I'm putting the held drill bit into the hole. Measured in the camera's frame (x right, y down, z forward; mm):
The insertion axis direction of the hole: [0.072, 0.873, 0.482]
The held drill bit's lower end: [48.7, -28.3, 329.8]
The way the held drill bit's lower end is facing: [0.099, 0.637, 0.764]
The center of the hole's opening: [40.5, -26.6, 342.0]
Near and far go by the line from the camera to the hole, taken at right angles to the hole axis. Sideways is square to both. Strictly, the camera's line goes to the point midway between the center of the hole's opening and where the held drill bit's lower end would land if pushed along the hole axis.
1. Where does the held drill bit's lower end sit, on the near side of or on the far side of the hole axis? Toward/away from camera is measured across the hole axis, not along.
near side

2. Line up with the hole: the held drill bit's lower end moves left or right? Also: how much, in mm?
left, 9.7 mm

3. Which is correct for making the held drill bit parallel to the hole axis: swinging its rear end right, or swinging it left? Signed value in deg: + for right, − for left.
-1

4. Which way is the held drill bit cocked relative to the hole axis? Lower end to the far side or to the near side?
far side
